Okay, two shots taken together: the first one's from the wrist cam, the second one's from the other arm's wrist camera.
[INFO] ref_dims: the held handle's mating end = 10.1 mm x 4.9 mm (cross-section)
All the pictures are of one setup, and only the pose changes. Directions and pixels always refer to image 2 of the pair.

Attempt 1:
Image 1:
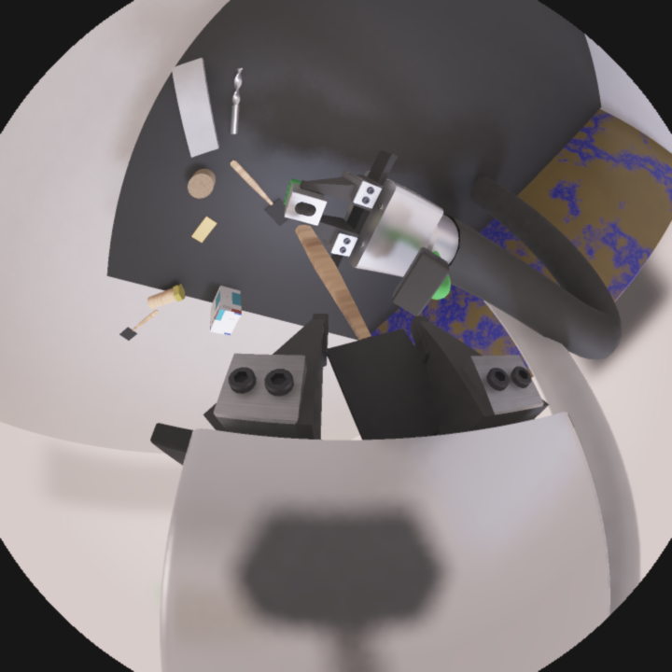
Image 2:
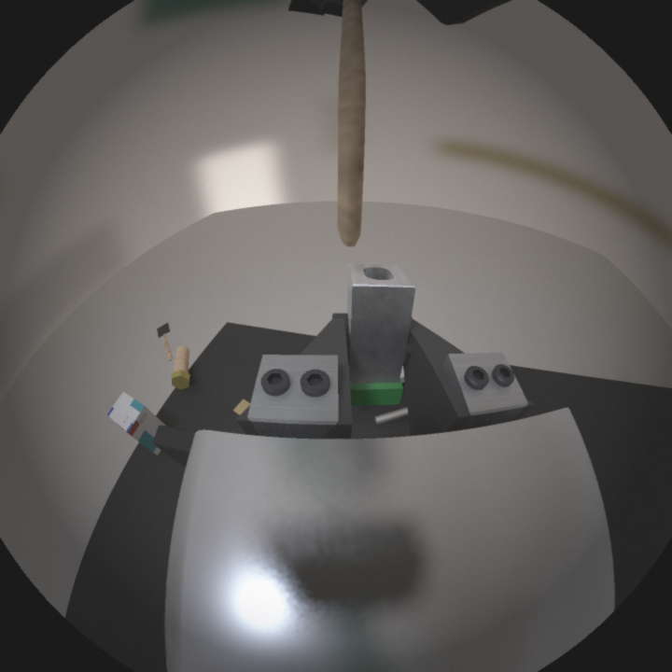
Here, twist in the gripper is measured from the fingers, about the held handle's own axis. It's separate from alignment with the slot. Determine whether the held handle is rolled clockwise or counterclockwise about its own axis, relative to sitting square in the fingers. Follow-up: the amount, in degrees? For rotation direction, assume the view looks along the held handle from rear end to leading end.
1 deg clockwise
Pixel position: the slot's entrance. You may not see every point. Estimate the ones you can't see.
(378, 273)
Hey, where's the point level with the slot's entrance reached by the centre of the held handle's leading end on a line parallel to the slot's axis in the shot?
(347, 272)
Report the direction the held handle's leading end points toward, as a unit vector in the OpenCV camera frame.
[0.00, 0.73, 0.68]

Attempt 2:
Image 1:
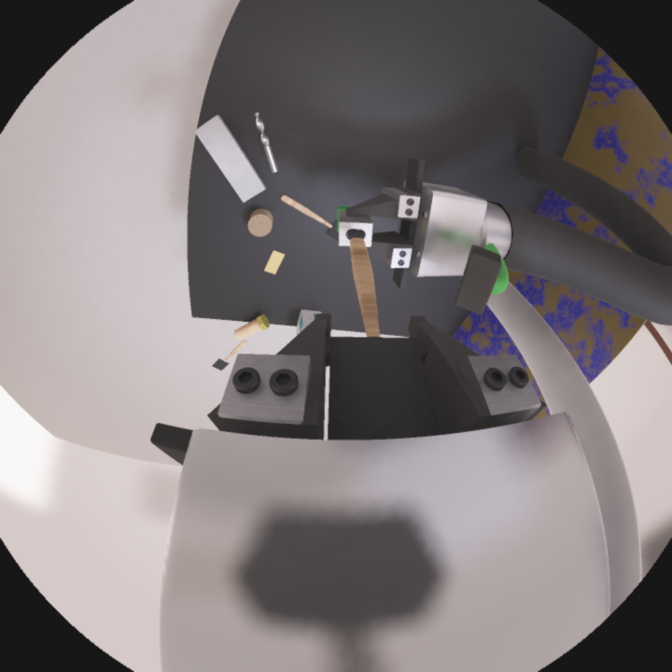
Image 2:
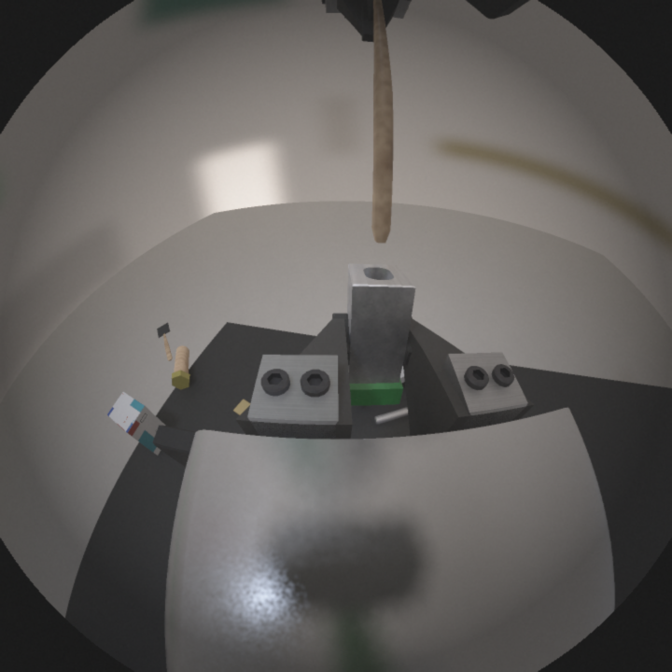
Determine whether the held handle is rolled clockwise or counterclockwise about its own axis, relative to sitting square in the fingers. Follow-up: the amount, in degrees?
0 deg
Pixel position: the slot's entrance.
(378, 273)
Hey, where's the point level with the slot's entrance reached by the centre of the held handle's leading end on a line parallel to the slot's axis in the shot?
(378, 273)
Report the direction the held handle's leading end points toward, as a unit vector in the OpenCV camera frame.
[0.00, 0.85, 0.52]

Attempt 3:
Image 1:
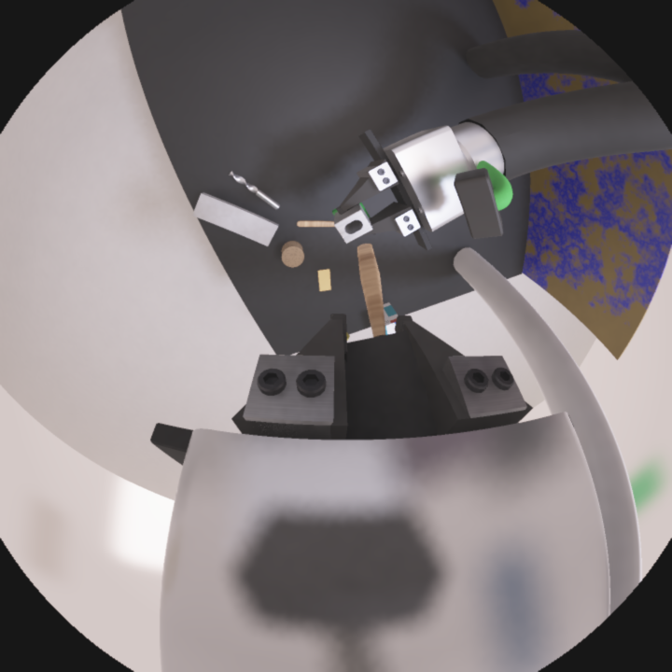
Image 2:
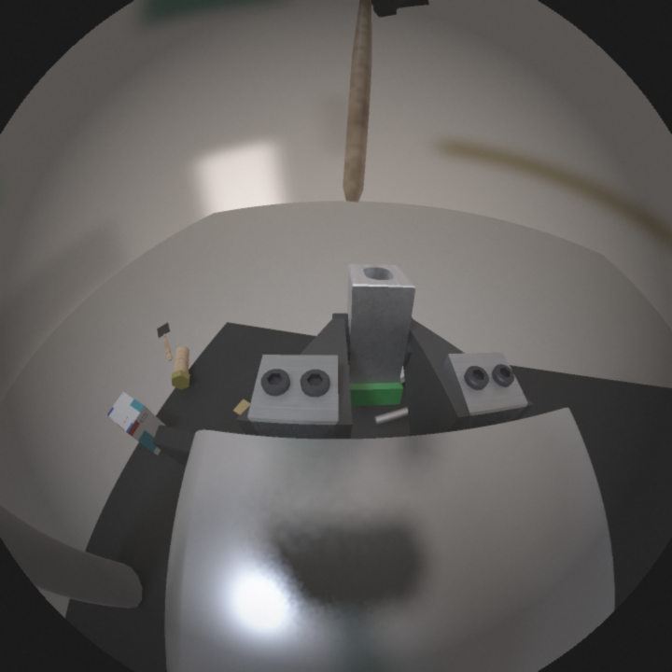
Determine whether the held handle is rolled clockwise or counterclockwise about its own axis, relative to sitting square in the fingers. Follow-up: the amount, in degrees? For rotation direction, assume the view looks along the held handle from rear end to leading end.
18 deg counterclockwise
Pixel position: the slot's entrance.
(378, 273)
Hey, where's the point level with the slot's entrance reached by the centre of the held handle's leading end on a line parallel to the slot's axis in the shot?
(351, 274)
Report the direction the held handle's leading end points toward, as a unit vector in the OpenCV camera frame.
[-0.06, 0.85, 0.52]

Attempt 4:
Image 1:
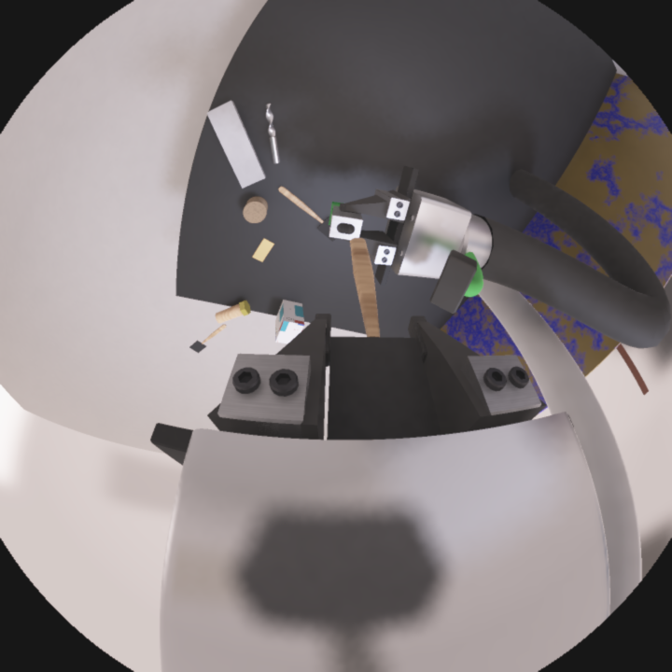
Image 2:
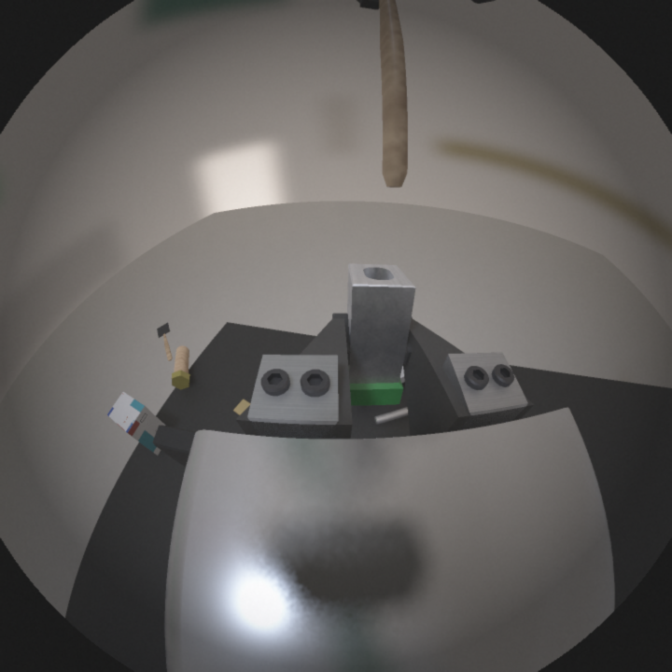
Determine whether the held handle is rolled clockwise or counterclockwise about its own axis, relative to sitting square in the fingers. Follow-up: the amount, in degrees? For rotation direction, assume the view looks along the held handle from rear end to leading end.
0 deg
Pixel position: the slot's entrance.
(378, 273)
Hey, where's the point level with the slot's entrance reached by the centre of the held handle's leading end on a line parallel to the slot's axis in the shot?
(388, 279)
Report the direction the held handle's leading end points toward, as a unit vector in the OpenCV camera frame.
[0.00, 0.86, 0.52]
